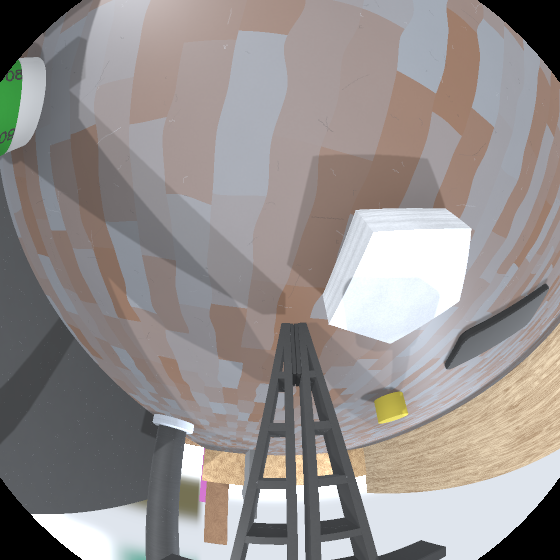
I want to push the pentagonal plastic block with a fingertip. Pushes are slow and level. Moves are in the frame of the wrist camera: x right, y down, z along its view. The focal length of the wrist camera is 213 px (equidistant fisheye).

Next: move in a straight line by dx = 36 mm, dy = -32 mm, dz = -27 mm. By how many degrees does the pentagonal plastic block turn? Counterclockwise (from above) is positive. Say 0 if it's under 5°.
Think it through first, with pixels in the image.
The push goes from (293, 332) to (387, 265).
In the image, it goes mostly right.
The center of mass is at (402, 280).
The push's line passes above the center of mass.
Pushing right, above the center of mass, turns it clockwise.
Answer: -33
